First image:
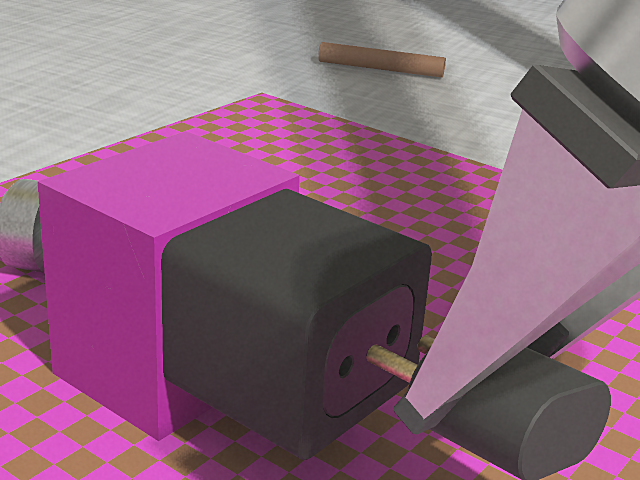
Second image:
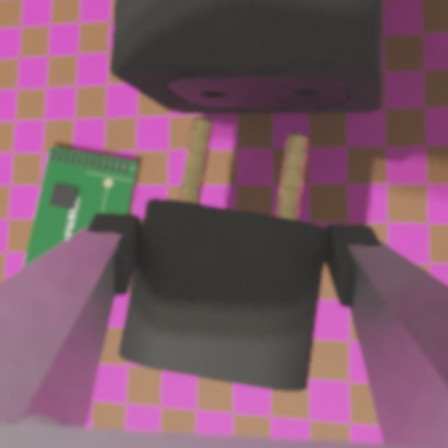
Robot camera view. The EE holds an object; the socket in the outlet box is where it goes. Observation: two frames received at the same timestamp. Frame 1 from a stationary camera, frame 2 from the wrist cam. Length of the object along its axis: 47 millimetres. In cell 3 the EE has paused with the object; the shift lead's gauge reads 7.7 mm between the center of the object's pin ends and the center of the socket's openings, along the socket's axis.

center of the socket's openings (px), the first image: (370, 350)
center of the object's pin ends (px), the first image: (397, 347)
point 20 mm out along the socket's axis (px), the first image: (439, 384)
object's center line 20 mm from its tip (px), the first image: (465, 380)
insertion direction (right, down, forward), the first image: [-0.77, -0.33, 0.54]
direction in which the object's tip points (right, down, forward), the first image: [-0.70, -0.30, 0.64]
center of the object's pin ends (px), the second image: (251, 127)
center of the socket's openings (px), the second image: (258, 94)
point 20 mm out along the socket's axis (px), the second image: (255, 191)
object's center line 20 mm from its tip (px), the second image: (234, 228)
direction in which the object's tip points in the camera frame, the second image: [0.17, -0.97, 0.18]
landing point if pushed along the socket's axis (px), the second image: (252, 89)
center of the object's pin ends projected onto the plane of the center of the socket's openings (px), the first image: (371, 335)

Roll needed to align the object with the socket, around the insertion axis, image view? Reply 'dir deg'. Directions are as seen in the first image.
ccw 15

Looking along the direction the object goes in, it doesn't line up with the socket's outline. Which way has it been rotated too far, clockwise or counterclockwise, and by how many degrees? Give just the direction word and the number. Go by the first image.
clockwise 15

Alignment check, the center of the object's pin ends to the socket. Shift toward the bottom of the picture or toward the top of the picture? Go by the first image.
down

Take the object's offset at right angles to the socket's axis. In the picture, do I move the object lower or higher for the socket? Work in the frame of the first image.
Move it lower in the picture.

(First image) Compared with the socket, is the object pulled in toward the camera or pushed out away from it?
Pulled in

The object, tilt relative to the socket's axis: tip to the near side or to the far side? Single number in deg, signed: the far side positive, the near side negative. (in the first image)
7

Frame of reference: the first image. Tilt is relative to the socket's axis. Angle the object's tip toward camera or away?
toward

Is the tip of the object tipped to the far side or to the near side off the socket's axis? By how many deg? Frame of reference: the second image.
3° to the far side

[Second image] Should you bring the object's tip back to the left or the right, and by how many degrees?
The left, 7°
